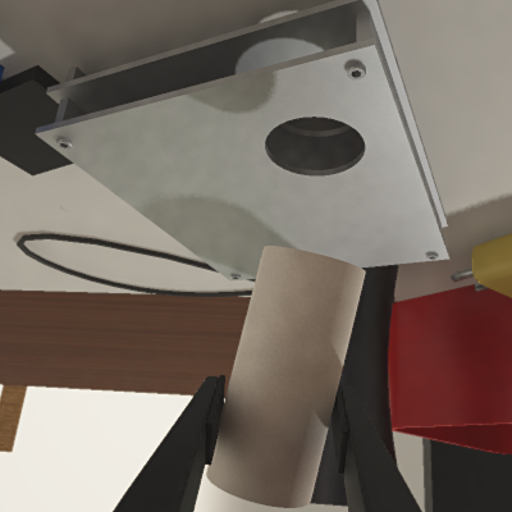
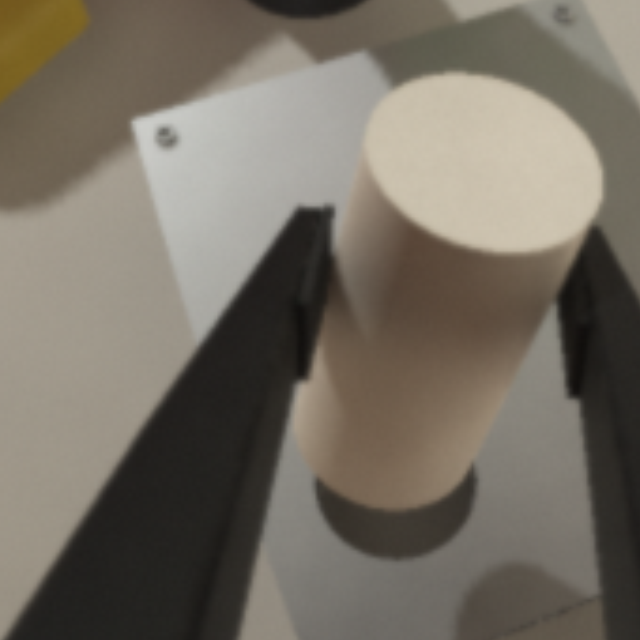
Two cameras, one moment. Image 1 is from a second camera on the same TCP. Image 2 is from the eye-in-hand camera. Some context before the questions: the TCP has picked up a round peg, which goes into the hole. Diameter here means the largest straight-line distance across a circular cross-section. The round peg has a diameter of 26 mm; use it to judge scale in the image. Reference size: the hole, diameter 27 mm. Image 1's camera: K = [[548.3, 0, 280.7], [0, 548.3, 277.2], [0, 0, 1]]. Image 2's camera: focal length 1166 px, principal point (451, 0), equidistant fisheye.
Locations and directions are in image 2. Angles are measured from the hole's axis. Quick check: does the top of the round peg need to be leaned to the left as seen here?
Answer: Yes.

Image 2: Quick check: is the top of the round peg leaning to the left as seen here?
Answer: No.

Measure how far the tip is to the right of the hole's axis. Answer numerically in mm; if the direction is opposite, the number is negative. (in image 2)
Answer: -1.3

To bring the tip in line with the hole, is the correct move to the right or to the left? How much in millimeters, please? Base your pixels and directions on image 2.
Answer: 1.3 mm right

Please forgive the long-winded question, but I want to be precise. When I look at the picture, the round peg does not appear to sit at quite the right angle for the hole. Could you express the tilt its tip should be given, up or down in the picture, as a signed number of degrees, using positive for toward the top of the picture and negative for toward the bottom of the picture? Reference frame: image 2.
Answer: +16.2°
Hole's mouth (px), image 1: (314, 148)
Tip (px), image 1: (314, 260)
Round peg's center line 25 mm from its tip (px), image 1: (290, 358)
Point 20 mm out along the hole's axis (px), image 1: (311, 214)
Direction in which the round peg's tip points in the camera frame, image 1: [0.24, -0.97, 0.08]
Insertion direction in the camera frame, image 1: [0.06, -0.93, 0.37]
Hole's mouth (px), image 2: (395, 481)
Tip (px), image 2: (385, 428)
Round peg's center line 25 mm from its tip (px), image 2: (423, 328)
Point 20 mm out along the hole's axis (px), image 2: (395, 454)
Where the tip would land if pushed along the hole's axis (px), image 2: (388, 477)
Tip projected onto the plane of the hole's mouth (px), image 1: (319, 150)
